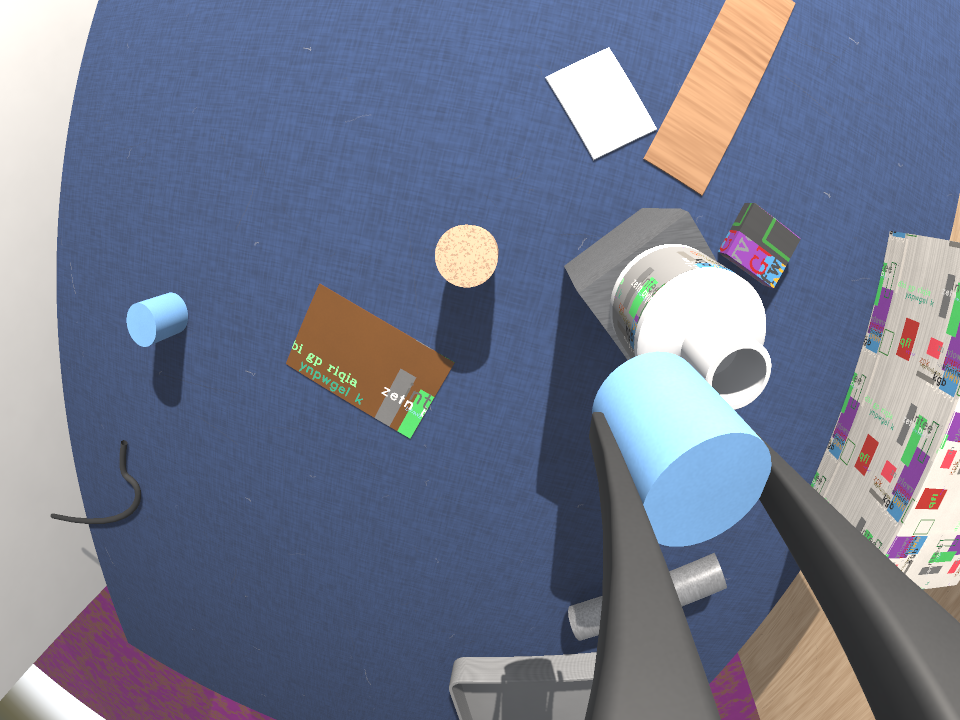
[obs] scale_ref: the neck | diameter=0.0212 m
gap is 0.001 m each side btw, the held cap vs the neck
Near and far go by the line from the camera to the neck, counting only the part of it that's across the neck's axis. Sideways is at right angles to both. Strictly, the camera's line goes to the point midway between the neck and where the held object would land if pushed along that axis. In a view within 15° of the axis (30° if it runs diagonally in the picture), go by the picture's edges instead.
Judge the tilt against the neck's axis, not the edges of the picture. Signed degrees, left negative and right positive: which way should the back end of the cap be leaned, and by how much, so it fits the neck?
-3°
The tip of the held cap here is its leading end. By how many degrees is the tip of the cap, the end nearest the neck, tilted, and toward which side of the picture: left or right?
3° to the left
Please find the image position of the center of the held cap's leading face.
[646, 404]
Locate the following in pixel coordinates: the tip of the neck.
[739, 377]
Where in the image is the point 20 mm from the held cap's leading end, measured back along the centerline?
[683, 456]
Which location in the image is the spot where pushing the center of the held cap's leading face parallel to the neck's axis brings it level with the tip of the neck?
[633, 380]
